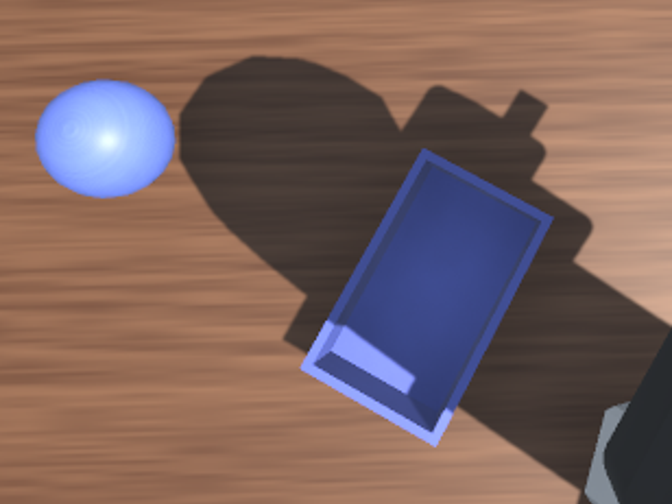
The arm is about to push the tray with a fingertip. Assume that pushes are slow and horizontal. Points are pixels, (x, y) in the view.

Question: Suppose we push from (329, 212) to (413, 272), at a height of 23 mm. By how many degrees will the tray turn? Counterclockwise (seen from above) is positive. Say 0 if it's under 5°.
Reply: 0
